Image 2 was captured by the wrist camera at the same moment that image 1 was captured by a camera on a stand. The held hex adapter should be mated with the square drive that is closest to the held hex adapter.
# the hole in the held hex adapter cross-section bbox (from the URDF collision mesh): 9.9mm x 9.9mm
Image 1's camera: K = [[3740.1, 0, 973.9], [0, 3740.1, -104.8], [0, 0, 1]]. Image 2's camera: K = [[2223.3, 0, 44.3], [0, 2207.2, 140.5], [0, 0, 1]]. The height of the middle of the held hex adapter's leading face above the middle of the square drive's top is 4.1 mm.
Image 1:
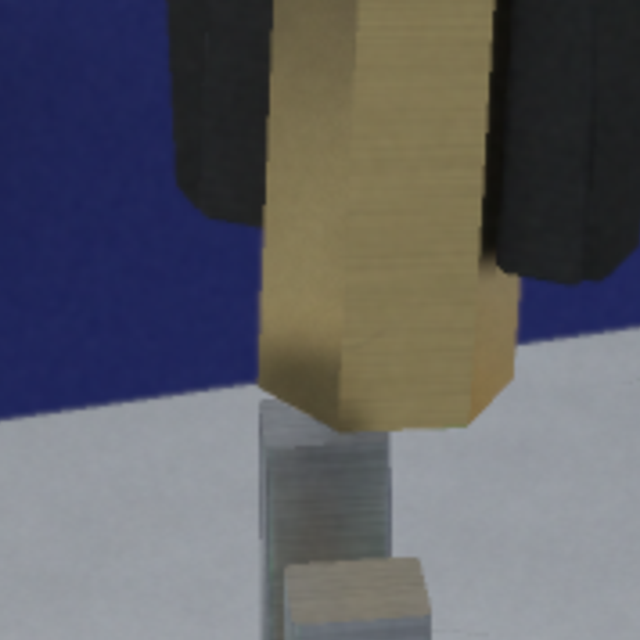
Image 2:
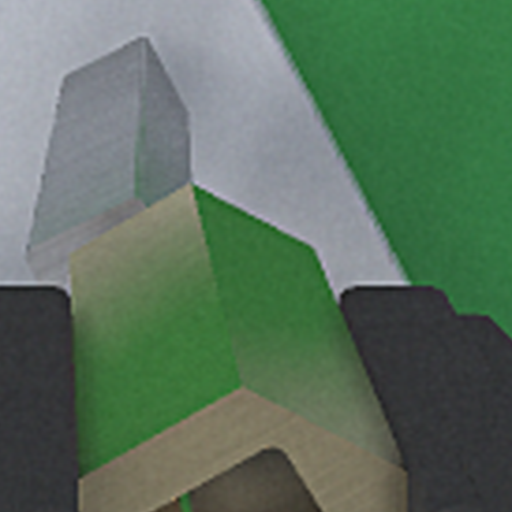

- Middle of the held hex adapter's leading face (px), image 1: (386, 386)
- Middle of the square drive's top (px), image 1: (323, 420)
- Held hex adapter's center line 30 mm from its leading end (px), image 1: (406, 11)
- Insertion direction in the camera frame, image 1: [-0.04, 0.96, 0.26]
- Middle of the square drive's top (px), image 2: (111, 280)
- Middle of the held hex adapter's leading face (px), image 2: (192, 316)
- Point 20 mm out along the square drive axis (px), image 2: (103, 375)
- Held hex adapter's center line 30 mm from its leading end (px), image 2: (226, 481)
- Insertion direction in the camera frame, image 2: [0.05, -0.24, 0.97]
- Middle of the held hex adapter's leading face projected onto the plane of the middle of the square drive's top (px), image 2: (191, 297)
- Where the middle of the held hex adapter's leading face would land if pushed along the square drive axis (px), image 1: (386, 436)

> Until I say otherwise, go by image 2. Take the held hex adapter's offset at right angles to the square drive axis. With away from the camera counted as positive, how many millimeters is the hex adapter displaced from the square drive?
1 mm

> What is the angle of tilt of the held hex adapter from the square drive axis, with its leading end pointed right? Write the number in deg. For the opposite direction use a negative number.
-3.0

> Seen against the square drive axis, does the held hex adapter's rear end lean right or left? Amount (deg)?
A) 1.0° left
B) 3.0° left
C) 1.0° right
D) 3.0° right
D

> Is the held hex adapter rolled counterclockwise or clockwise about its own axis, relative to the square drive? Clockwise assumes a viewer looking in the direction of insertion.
Counterclockwise

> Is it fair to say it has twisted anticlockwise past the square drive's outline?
Yes
